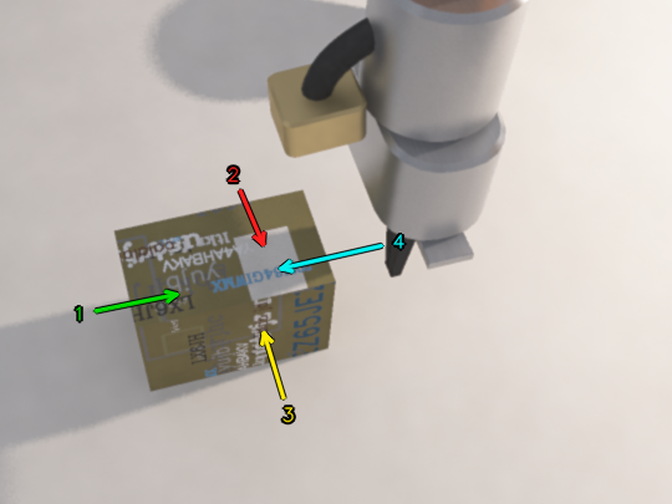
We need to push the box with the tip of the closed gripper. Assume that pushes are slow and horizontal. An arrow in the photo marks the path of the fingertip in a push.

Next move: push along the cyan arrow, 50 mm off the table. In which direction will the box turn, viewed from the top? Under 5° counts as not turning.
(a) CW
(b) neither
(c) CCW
b

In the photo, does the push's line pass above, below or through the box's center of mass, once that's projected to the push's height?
Through it

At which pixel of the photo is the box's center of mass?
(225, 292)

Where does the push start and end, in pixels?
From (381, 245) to (281, 268)
